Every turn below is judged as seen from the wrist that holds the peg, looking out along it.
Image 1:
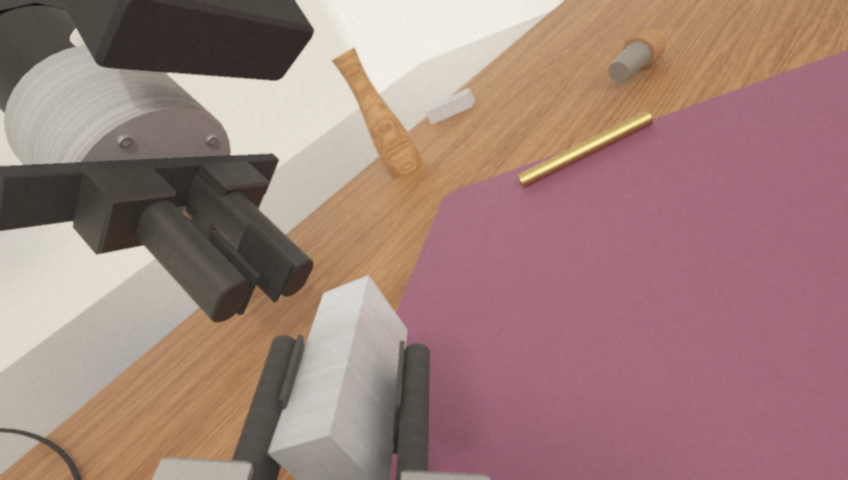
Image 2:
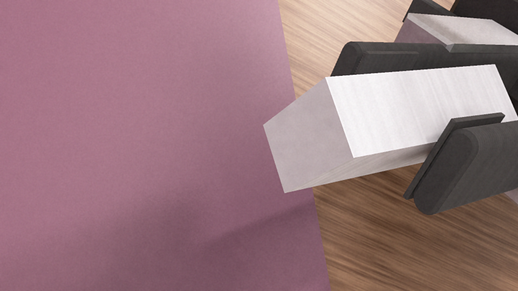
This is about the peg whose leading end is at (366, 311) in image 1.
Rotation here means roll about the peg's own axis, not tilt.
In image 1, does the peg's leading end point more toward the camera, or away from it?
Away
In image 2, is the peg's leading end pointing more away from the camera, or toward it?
Toward
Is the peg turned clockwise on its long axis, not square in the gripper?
No
